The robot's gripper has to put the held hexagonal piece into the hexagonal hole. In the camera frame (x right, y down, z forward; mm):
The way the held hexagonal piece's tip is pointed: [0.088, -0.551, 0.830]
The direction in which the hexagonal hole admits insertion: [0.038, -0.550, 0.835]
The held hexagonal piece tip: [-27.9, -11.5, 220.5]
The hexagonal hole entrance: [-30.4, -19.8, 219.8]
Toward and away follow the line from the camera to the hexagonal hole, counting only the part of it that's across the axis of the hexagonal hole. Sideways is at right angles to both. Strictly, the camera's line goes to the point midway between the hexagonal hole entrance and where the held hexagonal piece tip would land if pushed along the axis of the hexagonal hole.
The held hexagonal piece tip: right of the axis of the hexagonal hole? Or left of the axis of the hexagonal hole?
Right

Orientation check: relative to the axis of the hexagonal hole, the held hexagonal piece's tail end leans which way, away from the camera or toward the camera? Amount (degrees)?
Away, 1.1°

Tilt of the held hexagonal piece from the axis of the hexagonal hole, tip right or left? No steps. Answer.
Right

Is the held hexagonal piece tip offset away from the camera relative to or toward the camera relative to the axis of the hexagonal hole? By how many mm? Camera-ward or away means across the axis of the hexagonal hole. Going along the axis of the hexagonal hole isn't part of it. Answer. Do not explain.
Away, 6.0 mm
